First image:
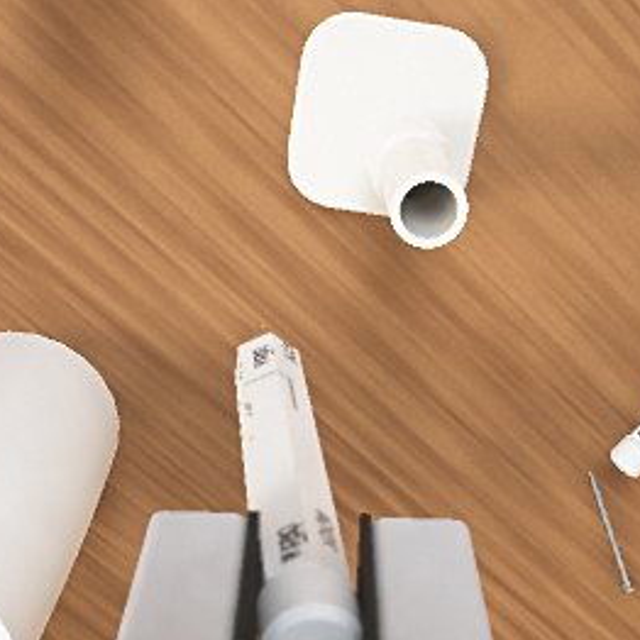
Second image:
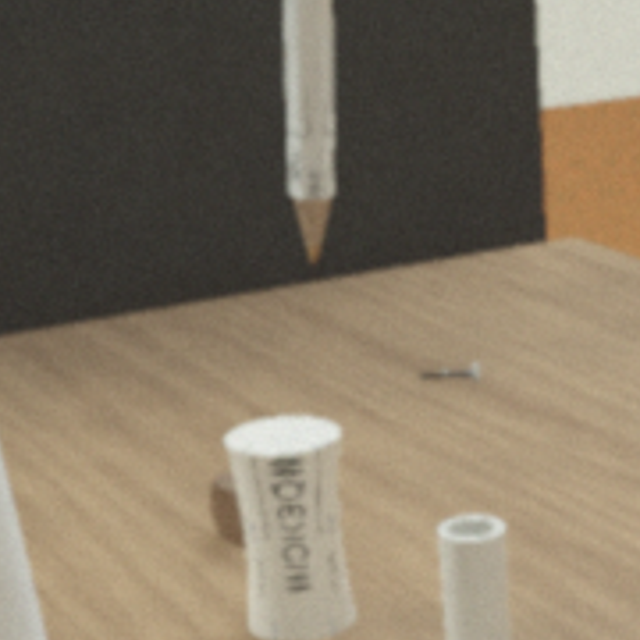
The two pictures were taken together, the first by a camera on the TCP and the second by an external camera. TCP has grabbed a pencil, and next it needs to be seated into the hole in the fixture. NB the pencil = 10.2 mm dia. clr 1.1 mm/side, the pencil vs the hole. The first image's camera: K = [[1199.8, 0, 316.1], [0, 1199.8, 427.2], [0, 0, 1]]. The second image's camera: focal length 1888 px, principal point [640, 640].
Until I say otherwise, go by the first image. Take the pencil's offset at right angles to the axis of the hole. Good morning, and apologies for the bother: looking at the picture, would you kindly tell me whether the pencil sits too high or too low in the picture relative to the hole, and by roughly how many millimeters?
Too low, by 1.8 mm
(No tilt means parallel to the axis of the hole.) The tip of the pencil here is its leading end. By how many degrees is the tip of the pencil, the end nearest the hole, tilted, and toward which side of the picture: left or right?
5° to the left
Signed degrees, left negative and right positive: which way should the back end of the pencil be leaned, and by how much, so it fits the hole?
-5°
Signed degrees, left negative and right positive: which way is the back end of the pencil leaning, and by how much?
+5°
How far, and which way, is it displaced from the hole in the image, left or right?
33.7 mm left
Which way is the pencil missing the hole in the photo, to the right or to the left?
It's missing it to the left.
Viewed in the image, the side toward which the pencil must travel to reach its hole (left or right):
Right
